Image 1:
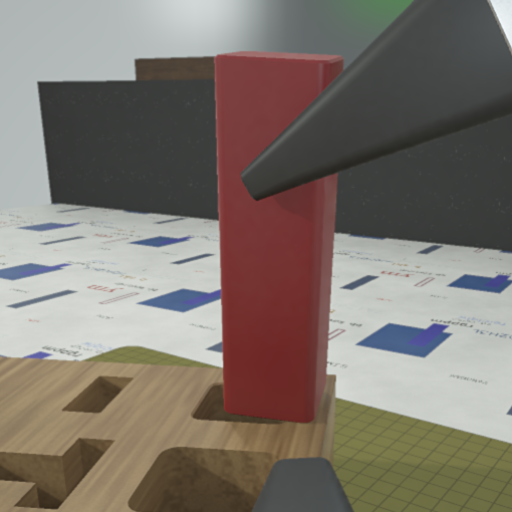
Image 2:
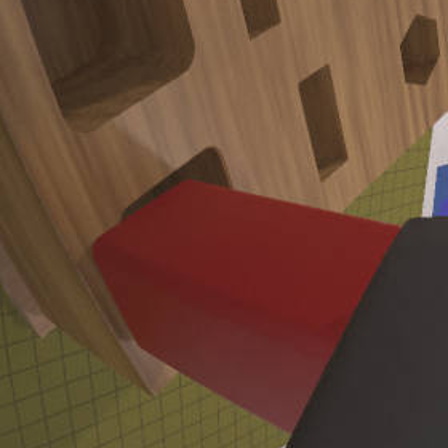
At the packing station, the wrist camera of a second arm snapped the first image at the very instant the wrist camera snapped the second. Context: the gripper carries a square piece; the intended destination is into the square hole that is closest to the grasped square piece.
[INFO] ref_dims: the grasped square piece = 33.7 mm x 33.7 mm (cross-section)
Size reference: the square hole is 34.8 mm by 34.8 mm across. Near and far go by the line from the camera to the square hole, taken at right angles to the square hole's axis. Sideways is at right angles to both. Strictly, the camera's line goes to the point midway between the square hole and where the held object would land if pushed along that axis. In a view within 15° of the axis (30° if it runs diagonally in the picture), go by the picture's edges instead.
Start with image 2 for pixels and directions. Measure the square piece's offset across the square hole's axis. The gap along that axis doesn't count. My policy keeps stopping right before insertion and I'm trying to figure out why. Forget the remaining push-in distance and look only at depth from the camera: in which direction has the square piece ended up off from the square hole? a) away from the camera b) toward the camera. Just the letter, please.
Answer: b
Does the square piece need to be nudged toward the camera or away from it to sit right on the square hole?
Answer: Away from it
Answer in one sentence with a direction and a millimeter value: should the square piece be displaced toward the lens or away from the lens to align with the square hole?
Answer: It should be displaced 6.0 mm away from the lens.
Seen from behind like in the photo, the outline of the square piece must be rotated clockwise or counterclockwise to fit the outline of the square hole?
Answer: counterclockwise
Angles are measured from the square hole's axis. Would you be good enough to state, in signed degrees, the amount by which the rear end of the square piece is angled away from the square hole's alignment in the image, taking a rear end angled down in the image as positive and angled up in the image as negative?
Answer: -2°
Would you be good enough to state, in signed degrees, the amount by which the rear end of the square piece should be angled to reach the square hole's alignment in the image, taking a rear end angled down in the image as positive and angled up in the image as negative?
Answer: +2°
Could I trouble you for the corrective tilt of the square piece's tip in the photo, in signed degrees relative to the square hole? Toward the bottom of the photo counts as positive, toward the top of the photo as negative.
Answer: -2°
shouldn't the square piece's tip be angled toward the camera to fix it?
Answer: yes
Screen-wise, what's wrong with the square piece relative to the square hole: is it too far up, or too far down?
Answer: It's too far down on the screen.
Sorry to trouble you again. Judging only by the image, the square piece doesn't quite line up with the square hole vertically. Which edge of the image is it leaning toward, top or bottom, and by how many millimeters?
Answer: Bottom, 10.1 mm
